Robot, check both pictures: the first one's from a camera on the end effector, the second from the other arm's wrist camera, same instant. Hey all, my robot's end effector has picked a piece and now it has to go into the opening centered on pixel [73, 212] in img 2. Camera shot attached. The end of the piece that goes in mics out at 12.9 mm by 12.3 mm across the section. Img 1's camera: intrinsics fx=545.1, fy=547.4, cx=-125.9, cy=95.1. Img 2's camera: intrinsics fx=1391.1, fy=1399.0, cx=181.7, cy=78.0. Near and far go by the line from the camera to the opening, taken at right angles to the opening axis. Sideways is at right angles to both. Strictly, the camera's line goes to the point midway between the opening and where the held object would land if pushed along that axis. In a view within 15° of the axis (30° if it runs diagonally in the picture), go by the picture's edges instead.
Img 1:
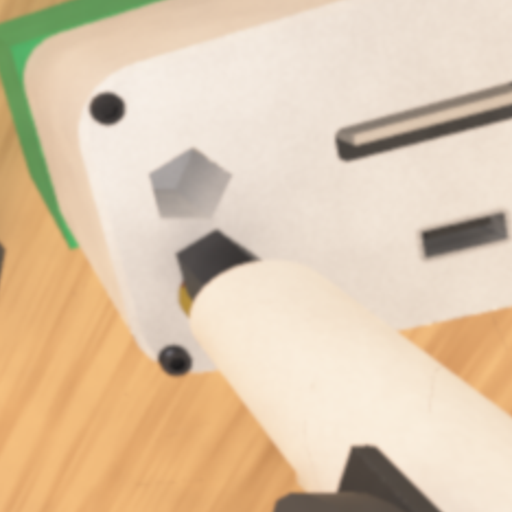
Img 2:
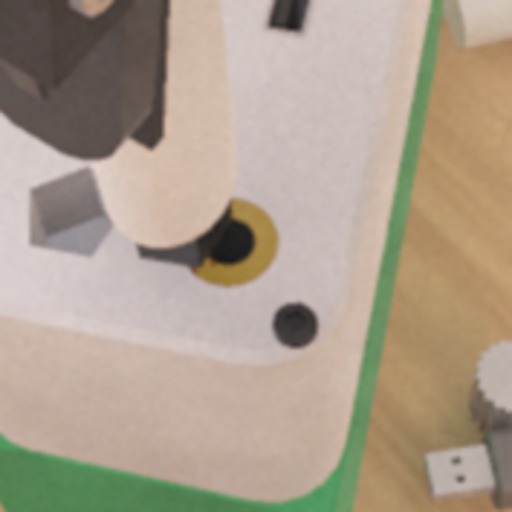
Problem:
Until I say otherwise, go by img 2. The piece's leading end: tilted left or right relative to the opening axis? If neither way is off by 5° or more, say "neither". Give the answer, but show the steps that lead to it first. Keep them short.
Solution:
Leading end at (180, 226)
10 mm back along its center line: (172, 188)
If it were straight, that would be at (172, 187)
The difference has a component of 0.2 px left
At about 8.27 px/mm, that's 0.2 / 8.27 = 0.0 mm
Its rear end leans asin(0.0 / 10) = 0° that way
=> neither

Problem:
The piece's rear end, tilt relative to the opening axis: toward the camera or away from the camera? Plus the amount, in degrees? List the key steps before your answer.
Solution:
Leading end at (180, 226)
10 mm back along its center line: (172, 188)
If it were straight, that would be at (172, 187)
The difference has a component of 0.3 px toward the camera
At about 7.22 px/mm, that's 0.3 / 7.22 = 0.0 mm
Its rear end leans asin(0.0 / 10) = 0° that way
=> 0°

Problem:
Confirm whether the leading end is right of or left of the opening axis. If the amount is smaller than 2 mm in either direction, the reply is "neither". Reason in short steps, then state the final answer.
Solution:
Leading end at (180, 226), opening at (73, 212)
Gap along the axis ≈ 0.9 mm
Pushed straight in, it lands at (180, 230)
Its miss has a component of 99.8 px right
Scale that way ≈ 7.8 px/mm
Offset = 99.8 / 7.8 = 12.8 mm
=> right

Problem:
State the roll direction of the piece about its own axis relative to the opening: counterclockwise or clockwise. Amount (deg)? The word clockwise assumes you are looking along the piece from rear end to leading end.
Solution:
2° counterclockwise

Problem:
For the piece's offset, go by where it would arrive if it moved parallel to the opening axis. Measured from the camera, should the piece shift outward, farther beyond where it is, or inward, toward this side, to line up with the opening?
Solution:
Outward
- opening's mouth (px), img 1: (188, 186)
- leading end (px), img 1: (212, 264)
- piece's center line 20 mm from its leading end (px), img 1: (287, 338)
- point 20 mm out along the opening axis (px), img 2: (47, 130)
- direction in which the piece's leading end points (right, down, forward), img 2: [0.09, 0.56, 0.83]
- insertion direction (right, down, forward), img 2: [0.09, 0.56, 0.82]
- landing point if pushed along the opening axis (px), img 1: (209, 261)
